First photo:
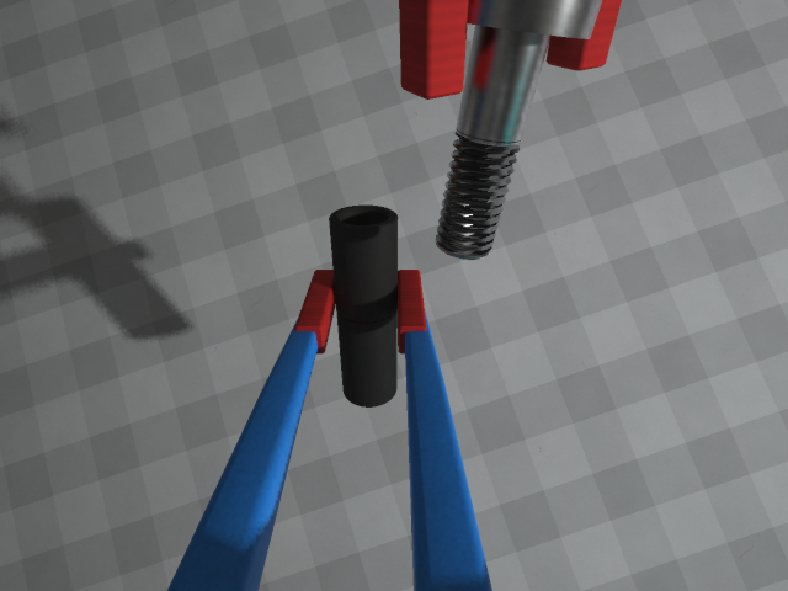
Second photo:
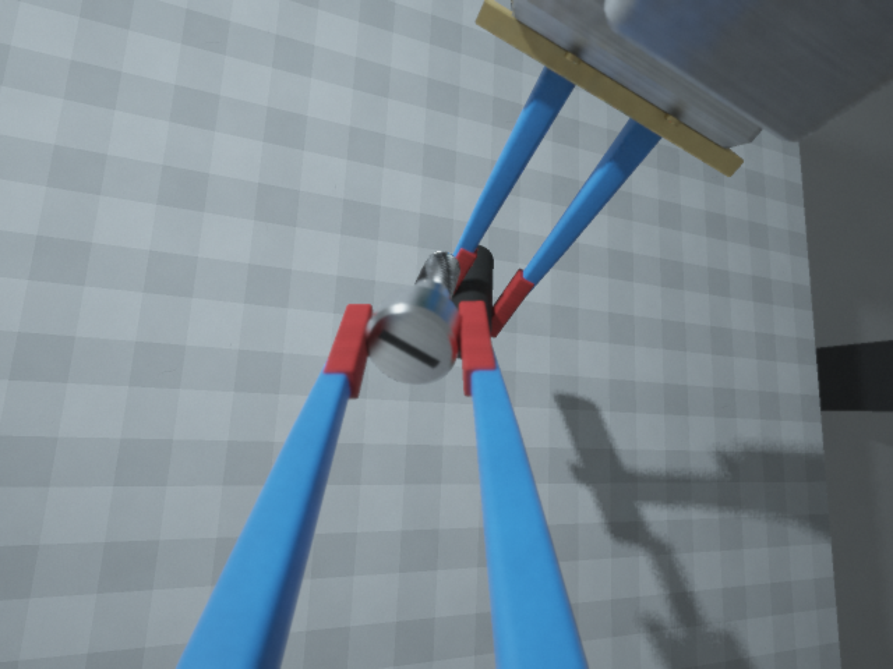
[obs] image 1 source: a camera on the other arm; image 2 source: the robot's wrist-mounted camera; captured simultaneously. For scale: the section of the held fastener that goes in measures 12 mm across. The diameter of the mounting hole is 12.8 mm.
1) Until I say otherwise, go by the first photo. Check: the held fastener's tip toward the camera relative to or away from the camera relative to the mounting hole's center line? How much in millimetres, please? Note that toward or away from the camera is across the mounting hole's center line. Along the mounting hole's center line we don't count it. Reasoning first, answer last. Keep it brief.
The first photo: leading end at (462, 246), mounting hole at (363, 215)
The second photo: leading end at (442, 267), mounting hole at (466, 342)
Let g be the gap along the axis, d the offset away from the first photo's camera, and s the offset to the right in the first photo
s ≈ 23.1 mm
In the first photo it looks -6.8 mm out along the axis: 0.94 g + 0.33 d - 0.04 s = -6.8
In the second photo it looks -23.6 mm out along the axis: 0.64 g + 0.7 d - 0.33 s = -23.6
Solving: g = 2.6 mm, d = -25.2 mm
=> Toward, 25.2 mm
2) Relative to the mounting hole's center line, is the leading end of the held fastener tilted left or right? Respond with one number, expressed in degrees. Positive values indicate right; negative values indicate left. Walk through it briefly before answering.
Leading end at (462, 246)
30 mm back along its center line: (499, 87)
If it were straight, that would be at (477, 84)
The difference has a component of 19.9 px right
At about 5.98 px/mm, that's 19.9 / 5.98 = 3.3 mm
Its back end leans asin(3.3 / 30) = 6° that way, so its leading end points left
=> -6
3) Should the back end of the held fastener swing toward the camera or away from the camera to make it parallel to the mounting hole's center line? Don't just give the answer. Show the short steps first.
If it were straight, the held fastener would be seen about 67° from end-on
It's seen about 63° from end-on
Its back end leans 67 - 63 = 4° toward the camera, so its leading end points away from the camera
=> Away
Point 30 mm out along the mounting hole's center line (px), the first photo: (358, 89)
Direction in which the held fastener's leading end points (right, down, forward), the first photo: [-0.11, 0.81, 0.57]
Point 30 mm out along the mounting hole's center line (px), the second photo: (460, 401)
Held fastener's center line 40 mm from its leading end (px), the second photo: (417, 329)
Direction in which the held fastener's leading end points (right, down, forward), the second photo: [0.15, -0.51, 0.84]
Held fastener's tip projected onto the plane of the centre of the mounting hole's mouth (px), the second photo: (443, 263)
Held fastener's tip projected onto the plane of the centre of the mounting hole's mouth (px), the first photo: (461, 257)
